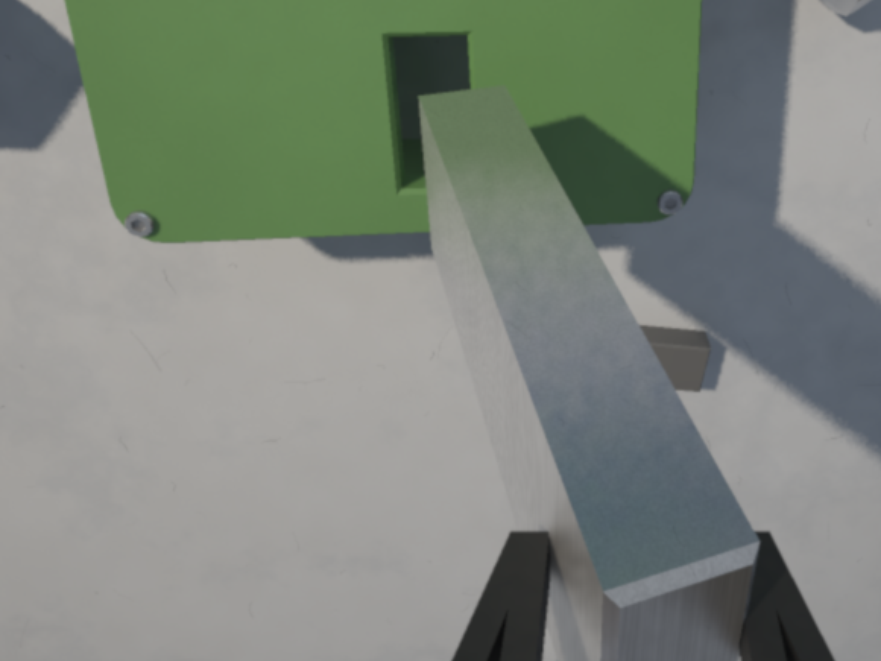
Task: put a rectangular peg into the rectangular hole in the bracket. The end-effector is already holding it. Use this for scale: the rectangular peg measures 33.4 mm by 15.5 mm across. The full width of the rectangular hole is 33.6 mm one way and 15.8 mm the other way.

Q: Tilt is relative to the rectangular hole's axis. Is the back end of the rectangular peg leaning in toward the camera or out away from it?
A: away
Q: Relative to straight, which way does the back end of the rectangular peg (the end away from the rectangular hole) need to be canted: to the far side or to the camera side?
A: Camera side
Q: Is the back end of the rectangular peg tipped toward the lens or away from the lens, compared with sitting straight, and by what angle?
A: Away from the lens, 5.1°
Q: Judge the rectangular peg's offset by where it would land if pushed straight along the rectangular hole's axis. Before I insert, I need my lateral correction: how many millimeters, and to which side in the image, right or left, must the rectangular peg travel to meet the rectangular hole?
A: 7.9 mm, left
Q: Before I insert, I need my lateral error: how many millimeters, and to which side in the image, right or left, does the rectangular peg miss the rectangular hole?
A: 7.9 mm, right
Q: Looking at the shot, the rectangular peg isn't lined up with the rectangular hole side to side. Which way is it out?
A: Right
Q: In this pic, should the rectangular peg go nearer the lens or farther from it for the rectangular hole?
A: Nearer
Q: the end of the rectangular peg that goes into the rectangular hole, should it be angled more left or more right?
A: right
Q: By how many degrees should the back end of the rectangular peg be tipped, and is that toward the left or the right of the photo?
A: 15.5°, toward the left.
